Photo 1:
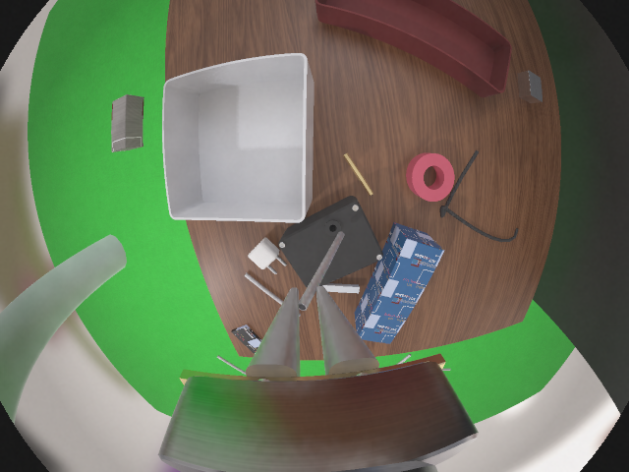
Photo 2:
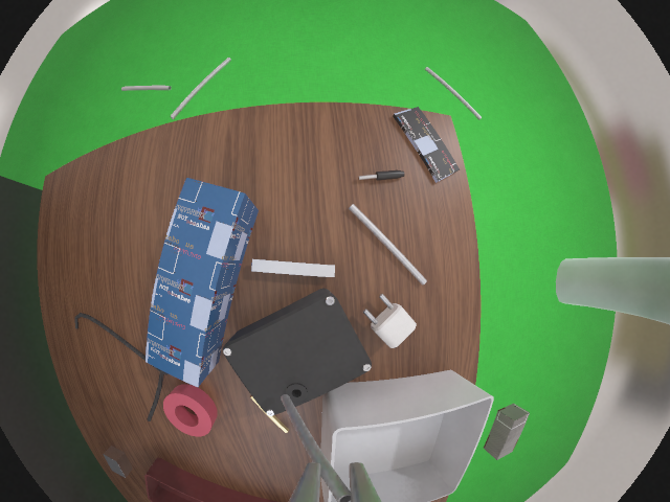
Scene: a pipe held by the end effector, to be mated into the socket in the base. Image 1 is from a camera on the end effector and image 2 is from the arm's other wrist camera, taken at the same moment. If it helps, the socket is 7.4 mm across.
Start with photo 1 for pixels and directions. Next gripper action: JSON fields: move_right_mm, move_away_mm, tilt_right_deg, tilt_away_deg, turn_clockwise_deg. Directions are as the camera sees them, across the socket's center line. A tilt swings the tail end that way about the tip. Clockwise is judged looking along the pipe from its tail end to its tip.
{"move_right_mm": -7.9, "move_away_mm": -2.8, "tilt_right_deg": 15, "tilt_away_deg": -5, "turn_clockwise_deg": 0}
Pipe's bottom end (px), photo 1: (341, 234)
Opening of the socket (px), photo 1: (332, 228)
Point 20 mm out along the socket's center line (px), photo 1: (332, 235)
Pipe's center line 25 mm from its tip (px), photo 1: (334, 247)
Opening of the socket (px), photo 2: (296, 393)
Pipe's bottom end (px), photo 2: (285, 398)
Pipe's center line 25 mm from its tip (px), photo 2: (293, 414)
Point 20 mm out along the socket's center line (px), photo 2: (296, 407)
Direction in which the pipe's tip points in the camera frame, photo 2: [-0.39, 0.14, 0.91]
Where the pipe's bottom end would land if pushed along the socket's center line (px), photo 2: (285, 390)
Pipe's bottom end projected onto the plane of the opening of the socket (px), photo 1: (340, 230)
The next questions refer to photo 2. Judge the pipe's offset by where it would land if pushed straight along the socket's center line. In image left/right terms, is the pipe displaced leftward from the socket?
Yes
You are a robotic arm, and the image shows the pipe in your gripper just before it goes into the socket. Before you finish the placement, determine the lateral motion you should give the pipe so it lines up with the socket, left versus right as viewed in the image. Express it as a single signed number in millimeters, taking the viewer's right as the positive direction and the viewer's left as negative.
+8.2 mm
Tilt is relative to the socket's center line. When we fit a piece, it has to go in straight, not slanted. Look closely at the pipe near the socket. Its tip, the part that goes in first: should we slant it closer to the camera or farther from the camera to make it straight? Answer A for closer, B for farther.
A
